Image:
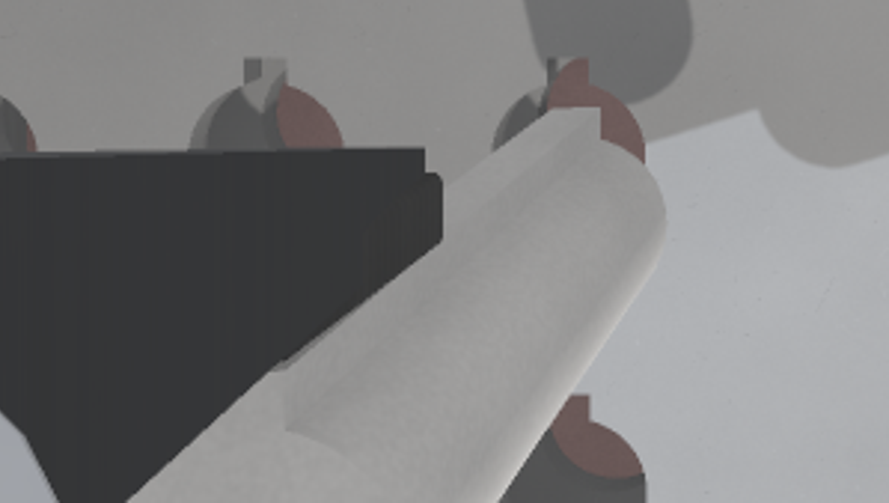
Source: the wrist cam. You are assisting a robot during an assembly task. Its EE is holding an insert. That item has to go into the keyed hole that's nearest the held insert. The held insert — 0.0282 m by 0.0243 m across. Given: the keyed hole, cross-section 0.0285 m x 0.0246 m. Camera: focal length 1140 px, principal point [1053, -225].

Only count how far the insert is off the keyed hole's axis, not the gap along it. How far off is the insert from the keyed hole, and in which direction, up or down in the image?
1 mm up

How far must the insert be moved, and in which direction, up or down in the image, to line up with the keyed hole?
1 mm down

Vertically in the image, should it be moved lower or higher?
Lower

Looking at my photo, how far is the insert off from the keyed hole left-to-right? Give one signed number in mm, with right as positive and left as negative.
+12 mm

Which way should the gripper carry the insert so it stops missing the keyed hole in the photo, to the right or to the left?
It should carry it to the left.

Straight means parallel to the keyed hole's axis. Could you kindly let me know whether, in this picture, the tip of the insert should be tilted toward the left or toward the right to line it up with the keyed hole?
The tip should be tilted toward the right.

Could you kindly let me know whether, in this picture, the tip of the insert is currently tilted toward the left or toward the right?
The tip is tilted toward the left.

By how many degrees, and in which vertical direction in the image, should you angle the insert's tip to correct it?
3° up
